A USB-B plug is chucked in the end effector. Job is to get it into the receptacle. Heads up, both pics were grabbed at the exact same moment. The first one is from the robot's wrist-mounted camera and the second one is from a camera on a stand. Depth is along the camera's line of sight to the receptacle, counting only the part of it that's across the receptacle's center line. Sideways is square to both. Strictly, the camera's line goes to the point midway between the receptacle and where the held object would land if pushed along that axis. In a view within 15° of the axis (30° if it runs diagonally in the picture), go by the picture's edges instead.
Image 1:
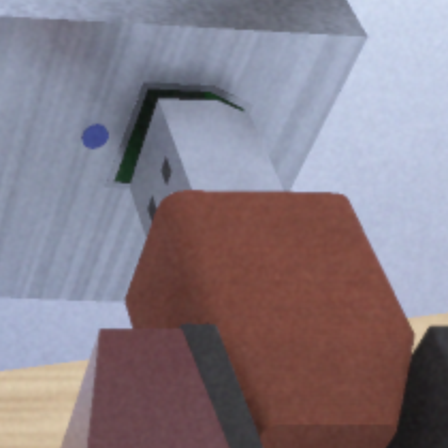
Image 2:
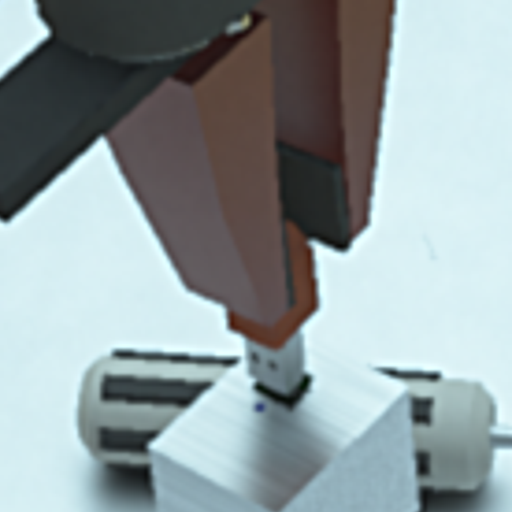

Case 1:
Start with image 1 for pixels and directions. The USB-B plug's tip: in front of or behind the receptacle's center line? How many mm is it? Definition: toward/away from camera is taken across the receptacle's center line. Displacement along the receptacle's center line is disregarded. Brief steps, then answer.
Image 1: tip at [189, 143], receptacle at [180, 139]
Image 2: tip at [280, 373], receptacle at [285, 383]
Let g be the gap along the axis, d the offset away from image 1's camera, and s the offset to the right in image 1
s ≈ 0.5 mm
In image 1 it looks 0.6 mm out along the axis: 0.65 g + 0.76 d = 0.6
In image 2 it looks -0.7 mm across the axis (right is positive): 0.99 d + 0.15 s = -0.7
Solving: g = 1.8 mm, d = -0.8 mm
Answer: 0.8 mm in front
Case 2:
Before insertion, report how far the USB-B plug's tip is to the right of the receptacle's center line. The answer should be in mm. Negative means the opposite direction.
0.5
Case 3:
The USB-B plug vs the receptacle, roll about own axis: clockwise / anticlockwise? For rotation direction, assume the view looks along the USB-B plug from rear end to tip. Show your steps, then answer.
Across its tip, its midline runs from [142, 142] to [236, 143]
Matched to the receptacle, that would run from [143, 141] to [235, 145]
So it's rolled about 2° anticlockwise
Answer: Anticlockwise
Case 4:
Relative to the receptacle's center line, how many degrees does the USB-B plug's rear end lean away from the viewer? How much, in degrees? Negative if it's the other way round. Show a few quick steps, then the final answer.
Tip at [189, 143]
20 mm back along its center line: [261, 330]
If it were straight, that would be at [261, 330]
The difference has a component of 0.0 px away from the viewer
At about 9.77 px/mm, that's 0.0 / 9.77 = 0.0 mm
Its rear end leans asin(0.0 / 20) = 0° that way
Answer: 0
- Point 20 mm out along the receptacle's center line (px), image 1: [249, 321]
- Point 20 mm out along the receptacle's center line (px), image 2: [275, 293]
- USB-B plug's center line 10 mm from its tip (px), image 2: [275, 328]
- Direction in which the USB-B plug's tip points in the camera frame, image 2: [0.09, 0.84, 0.54]
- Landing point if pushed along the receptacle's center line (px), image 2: [281, 381]
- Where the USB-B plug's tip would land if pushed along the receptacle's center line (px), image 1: [184, 129]
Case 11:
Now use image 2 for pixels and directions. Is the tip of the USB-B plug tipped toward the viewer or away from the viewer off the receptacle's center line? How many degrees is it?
0 degrees
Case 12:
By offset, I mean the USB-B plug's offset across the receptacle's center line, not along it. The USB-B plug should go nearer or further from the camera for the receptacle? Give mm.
Nearer, 0.6 mm.
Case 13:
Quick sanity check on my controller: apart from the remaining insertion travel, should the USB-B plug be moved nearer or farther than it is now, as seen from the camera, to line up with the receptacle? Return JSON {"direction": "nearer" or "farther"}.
{"direction": "nearer"}
